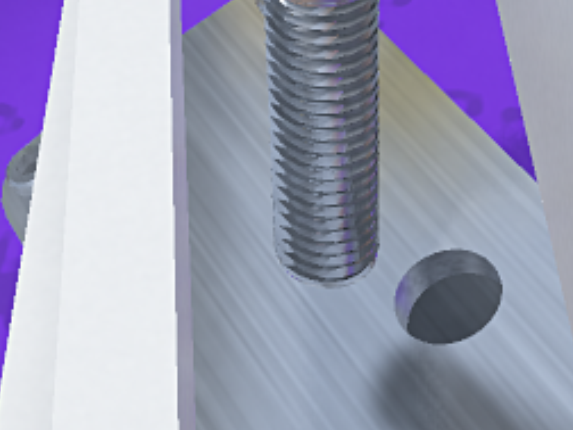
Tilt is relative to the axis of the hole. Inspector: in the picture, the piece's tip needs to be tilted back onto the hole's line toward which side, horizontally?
Right
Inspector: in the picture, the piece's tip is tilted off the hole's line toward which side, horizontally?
Left
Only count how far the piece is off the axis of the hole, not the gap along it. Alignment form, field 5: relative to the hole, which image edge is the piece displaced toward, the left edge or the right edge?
Left edge
